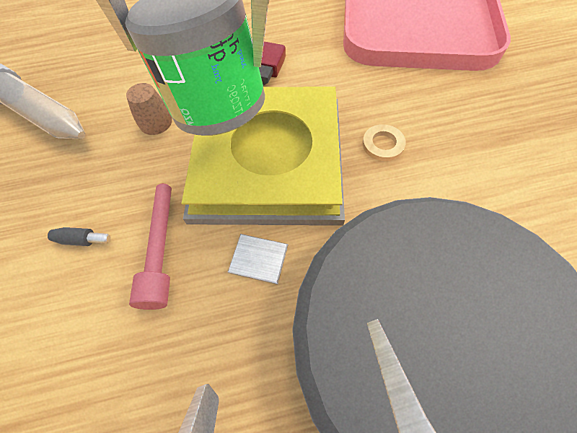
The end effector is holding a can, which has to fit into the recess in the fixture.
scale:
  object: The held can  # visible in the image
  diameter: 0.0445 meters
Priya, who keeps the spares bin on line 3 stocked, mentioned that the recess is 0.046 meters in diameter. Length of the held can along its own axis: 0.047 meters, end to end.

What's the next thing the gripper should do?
Tilt the can's top 5° to the right and 12° nearer to the camera, pivoting on its leading end. Move the can 22.5 mm to the right. Then push it straight in.
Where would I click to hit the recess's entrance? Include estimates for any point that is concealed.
(271, 141)
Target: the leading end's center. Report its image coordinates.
(220, 107)
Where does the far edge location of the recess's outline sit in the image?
(264, 111)
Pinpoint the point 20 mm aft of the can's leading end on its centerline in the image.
(205, 68)
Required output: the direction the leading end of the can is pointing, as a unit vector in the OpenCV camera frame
[0.16, 0.61, 0.77]
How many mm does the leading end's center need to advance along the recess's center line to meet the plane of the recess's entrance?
31.0 mm
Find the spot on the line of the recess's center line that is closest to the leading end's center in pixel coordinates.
(266, 99)
